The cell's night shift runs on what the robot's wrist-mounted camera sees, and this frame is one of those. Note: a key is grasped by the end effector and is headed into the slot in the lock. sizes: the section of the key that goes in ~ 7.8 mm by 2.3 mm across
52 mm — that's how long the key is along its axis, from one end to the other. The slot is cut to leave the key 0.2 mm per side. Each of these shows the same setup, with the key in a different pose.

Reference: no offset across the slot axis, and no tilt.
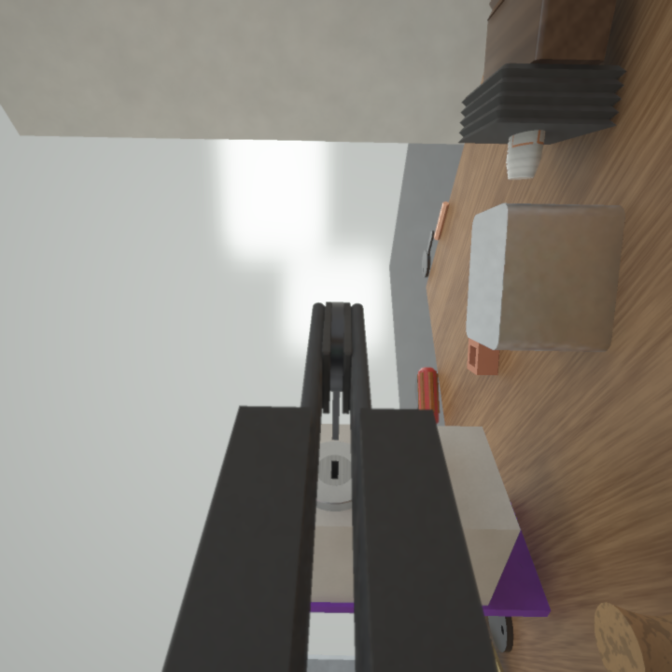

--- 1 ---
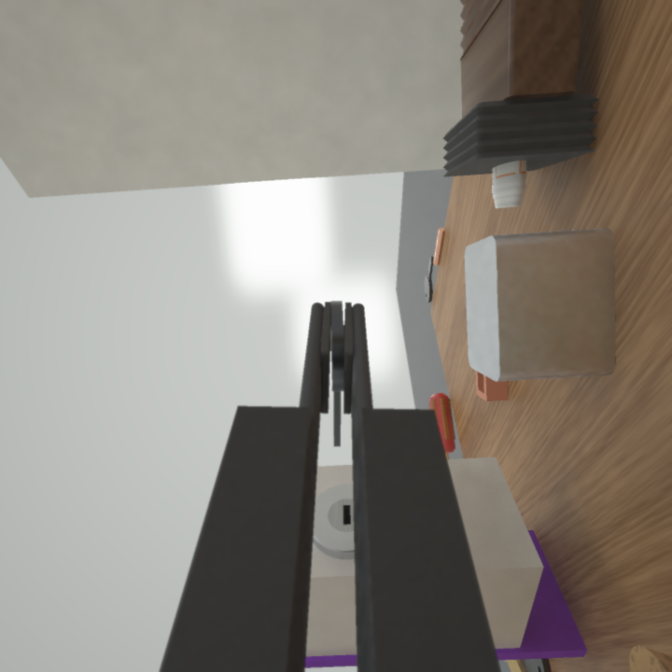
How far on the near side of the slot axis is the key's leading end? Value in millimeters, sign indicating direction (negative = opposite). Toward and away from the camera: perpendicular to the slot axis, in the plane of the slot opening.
-6

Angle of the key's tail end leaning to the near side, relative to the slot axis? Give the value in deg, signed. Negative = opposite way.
-1.4

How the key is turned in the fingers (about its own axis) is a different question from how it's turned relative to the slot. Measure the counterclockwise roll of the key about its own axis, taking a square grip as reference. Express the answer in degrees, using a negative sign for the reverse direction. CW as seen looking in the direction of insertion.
2.0
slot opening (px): (346, 514)
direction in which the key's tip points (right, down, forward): [0.00, 0.88, 0.48]

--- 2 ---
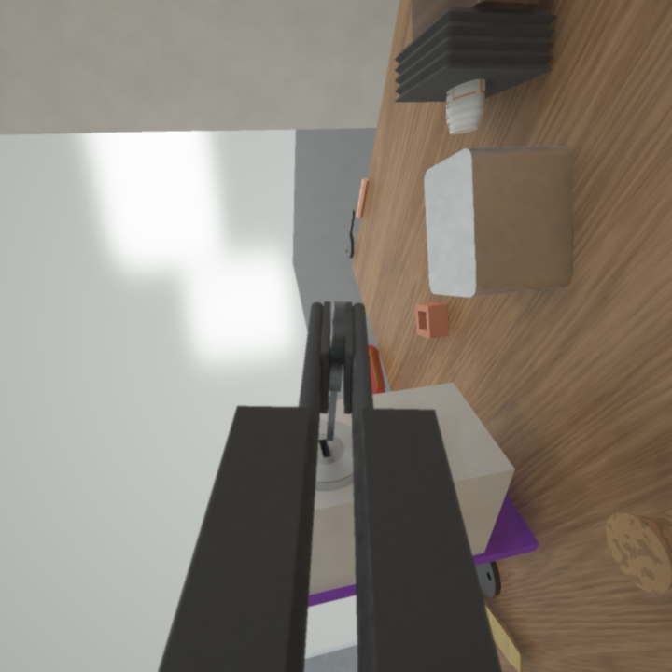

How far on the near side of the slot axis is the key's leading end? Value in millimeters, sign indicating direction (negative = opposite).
-2

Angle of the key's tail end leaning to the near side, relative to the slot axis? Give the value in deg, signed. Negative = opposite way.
-0.7

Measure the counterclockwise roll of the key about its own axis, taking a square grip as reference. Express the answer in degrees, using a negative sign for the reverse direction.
0.0
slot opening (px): (324, 448)
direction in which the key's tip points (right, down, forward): [-0.07, 0.84, 0.54]

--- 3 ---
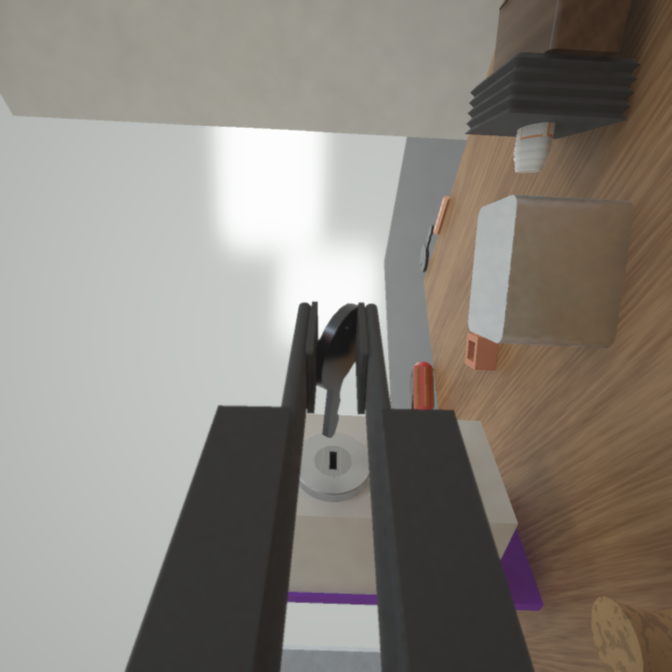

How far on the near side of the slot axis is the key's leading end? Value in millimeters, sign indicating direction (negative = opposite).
0

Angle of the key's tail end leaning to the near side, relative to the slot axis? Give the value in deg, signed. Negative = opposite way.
1.1

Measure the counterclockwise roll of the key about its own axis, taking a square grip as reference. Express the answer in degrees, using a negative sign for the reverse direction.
-29.6
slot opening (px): (333, 460)
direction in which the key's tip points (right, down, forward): [-0.09, 0.81, 0.58]

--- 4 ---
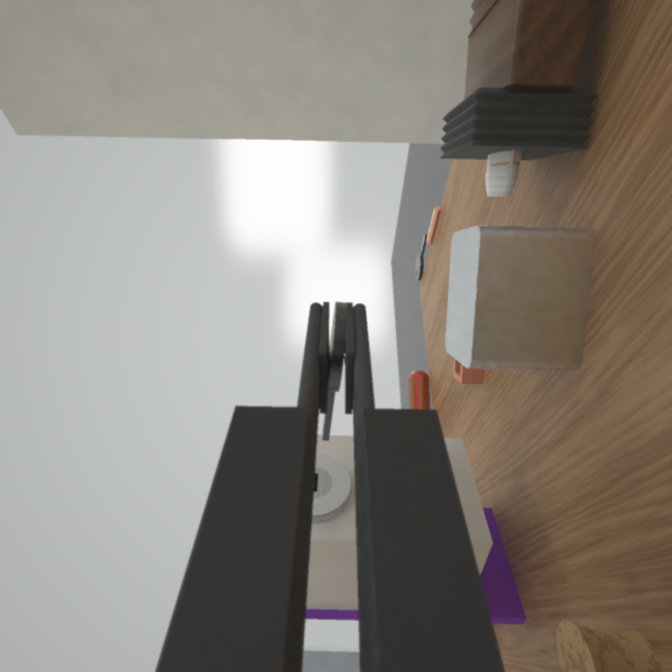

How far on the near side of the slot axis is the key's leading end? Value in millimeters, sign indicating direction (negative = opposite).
0

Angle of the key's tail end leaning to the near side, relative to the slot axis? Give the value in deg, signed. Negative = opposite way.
-1.3

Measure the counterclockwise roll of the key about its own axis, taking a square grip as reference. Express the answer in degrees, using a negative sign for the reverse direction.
0.1
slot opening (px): (314, 482)
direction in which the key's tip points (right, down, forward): [-0.10, 0.84, 0.54]

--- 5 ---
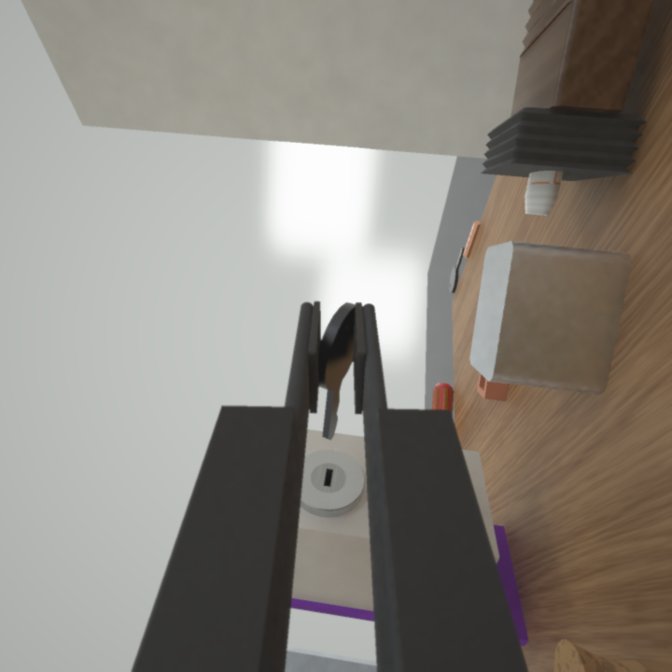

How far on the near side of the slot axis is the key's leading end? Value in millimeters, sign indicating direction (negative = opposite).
4

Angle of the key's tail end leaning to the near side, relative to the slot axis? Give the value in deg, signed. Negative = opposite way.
0.2

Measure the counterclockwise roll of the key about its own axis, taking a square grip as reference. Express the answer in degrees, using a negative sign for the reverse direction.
-24.7
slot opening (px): (328, 477)
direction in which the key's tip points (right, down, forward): [-0.10, 0.83, 0.56]

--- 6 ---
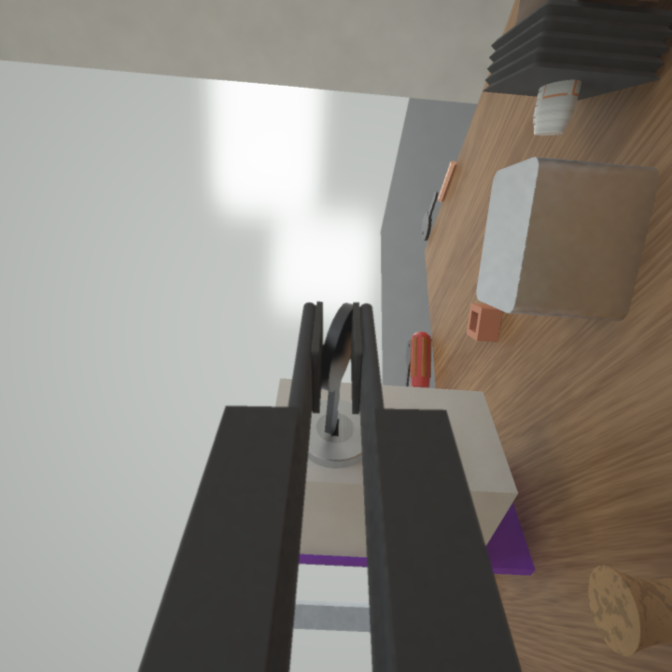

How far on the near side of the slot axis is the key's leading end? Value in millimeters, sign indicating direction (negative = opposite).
3

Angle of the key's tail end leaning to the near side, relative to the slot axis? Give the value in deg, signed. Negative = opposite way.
0.0

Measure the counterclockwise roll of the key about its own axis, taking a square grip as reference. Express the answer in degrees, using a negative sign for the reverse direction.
-19.2
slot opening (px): (335, 427)
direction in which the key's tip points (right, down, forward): [-0.08, 0.78, 0.62]

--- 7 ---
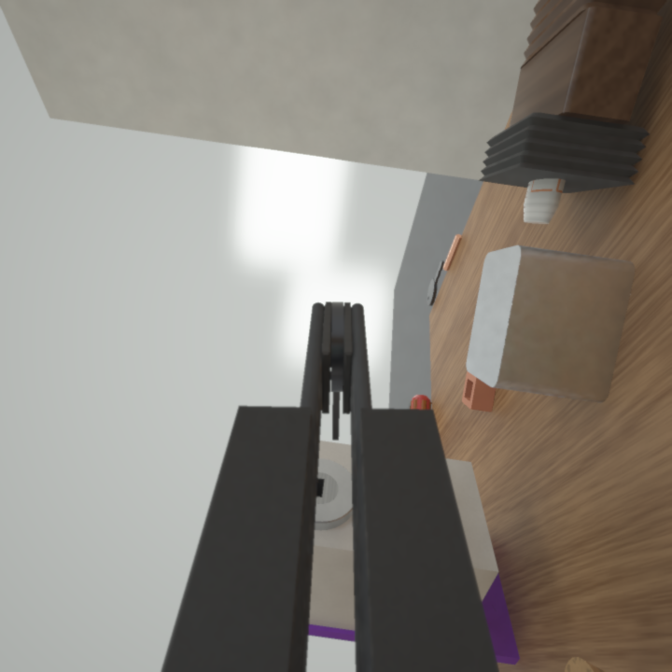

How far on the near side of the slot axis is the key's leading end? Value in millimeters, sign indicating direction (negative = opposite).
-4

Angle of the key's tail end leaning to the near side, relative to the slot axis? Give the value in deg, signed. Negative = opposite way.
2.5

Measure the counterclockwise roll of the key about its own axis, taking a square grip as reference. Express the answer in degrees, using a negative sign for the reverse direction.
0.7
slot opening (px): (319, 487)
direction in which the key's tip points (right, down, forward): [-0.02, 0.83, 0.55]
